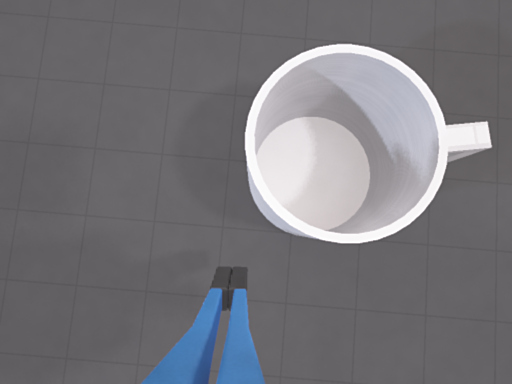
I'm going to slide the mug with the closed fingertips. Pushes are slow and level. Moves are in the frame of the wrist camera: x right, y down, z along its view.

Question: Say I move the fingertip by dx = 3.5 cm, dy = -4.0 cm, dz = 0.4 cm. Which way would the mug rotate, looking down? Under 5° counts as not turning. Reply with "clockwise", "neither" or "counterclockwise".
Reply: neither
